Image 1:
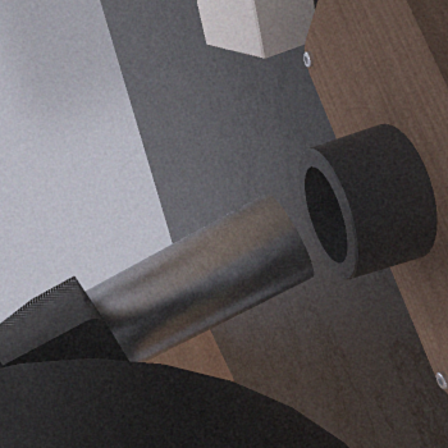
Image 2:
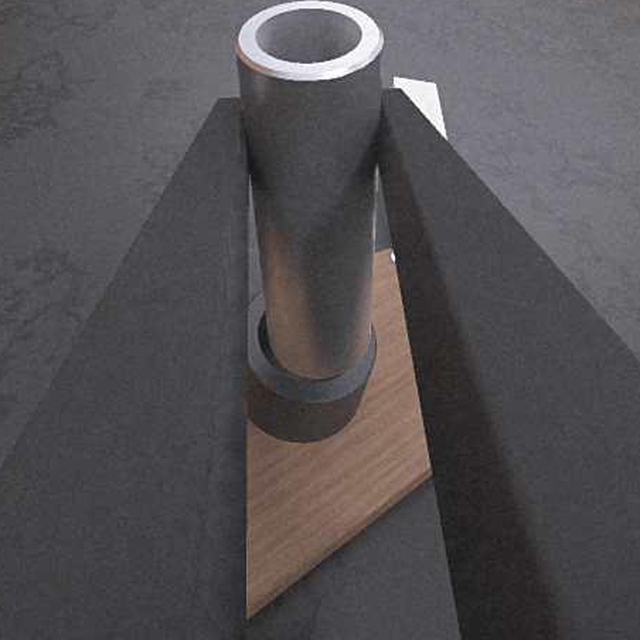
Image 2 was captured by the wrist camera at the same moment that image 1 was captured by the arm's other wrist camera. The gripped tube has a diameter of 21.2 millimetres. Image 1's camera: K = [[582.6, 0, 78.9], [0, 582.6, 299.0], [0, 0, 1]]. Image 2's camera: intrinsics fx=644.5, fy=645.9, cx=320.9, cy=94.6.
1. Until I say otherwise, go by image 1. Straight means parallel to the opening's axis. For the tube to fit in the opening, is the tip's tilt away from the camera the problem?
No

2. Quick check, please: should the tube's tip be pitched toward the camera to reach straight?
No

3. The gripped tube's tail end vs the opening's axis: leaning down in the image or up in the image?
Down

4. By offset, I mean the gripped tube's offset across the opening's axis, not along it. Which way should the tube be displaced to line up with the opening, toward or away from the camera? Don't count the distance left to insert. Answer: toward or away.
away

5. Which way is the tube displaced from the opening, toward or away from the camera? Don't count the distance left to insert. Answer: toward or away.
toward
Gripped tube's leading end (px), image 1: [288, 235]
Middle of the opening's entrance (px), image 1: [324, 215]
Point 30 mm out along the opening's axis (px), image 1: [197, 256]
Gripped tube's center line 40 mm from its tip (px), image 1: [128, 319]
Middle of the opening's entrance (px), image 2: [308, 334]
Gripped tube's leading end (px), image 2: [319, 330]
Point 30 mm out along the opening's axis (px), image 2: [332, 242]
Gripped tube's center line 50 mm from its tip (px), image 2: [312, 146]
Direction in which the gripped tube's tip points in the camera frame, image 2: [0.02, 0.81, 0.59]
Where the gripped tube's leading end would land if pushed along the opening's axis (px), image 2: [311, 359]
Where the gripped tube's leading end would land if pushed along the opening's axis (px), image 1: [335, 220]
